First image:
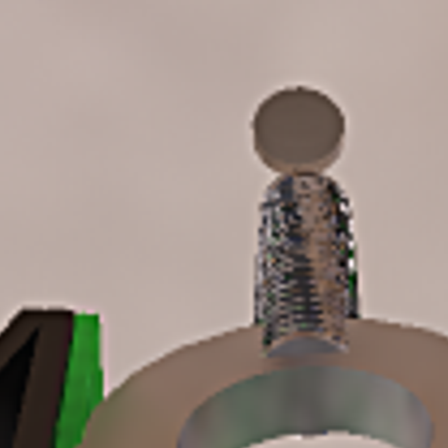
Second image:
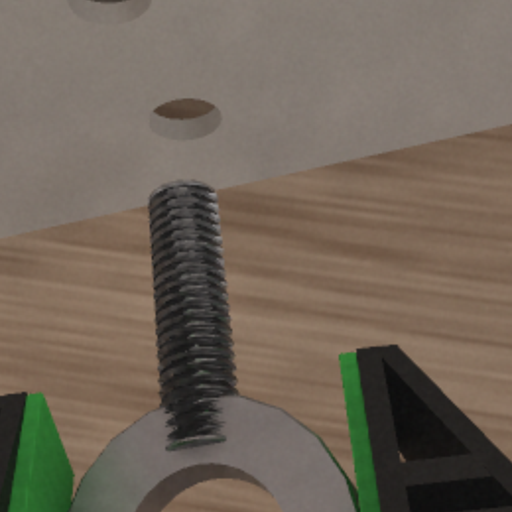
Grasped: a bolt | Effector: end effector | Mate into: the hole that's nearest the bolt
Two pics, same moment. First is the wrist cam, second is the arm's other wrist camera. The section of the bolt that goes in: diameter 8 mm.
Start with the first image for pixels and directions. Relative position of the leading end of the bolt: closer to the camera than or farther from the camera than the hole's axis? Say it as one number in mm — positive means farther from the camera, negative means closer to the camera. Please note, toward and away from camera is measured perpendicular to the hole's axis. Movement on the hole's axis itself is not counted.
2.4
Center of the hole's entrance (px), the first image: [298, 132]
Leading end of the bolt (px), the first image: [305, 211]
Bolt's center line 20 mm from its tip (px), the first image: [306, 328]
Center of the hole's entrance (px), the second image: [185, 120]
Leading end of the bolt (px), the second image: [182, 197]
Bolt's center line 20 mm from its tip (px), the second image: [197, 373]
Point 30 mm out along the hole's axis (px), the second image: [203, 365]
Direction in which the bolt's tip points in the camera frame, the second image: [-0.06, -0.75, 0.65]
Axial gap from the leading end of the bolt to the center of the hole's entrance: 11.7 mm
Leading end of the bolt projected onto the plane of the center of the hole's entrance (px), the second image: [176, 109]
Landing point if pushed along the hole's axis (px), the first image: [304, 157]
